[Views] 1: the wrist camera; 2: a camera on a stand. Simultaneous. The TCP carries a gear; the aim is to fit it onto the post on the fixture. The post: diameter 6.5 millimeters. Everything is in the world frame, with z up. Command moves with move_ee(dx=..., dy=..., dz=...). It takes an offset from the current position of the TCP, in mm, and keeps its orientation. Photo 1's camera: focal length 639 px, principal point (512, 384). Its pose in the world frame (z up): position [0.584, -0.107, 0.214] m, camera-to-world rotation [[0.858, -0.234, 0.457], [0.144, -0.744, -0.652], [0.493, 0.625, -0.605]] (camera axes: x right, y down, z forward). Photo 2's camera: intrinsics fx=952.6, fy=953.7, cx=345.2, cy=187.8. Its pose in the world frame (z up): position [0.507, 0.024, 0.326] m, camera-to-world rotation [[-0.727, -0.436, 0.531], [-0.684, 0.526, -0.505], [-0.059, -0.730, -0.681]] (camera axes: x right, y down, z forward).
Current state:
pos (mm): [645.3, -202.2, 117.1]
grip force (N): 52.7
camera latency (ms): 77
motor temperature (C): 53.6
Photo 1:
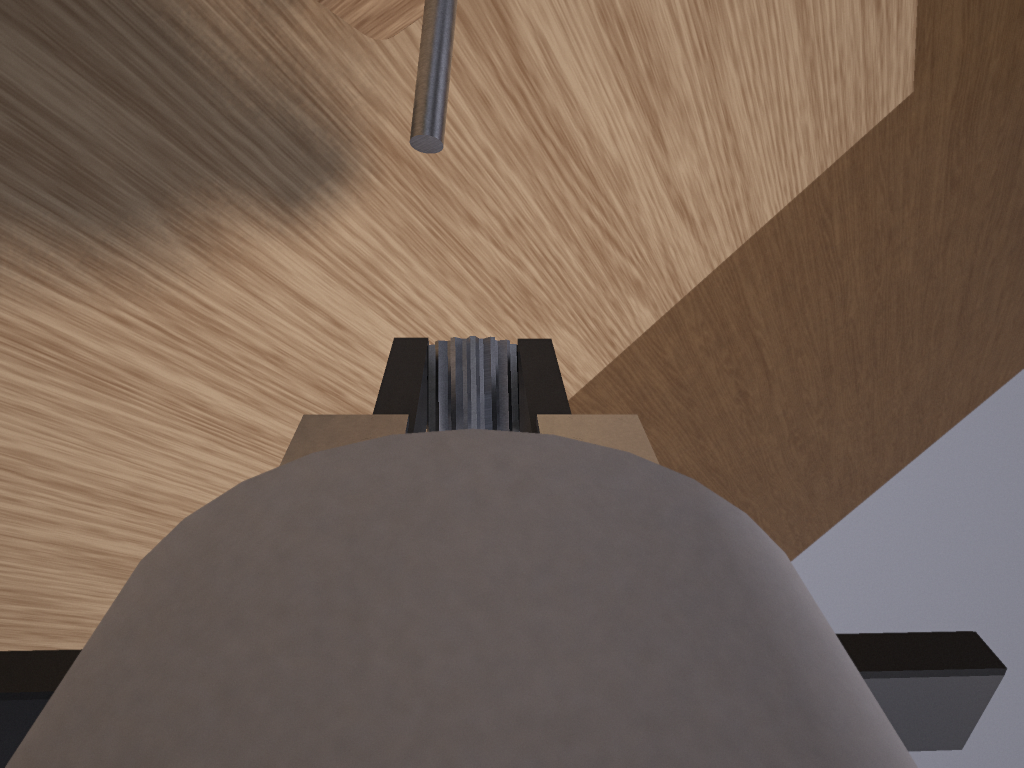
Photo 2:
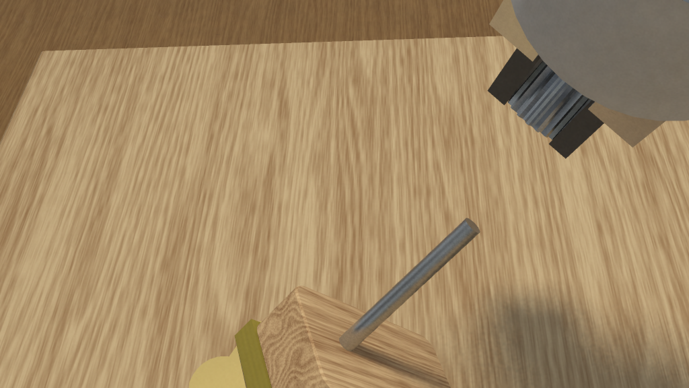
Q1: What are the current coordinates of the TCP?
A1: [645.3, -202.2, 117.1]

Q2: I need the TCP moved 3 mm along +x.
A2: move_ee(dx=3.0, dy=0.0, dz=0.0)

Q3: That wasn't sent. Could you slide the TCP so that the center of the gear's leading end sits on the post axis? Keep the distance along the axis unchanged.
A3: move_ee(dx=-19.5, dy=20.9, dz=8.0)
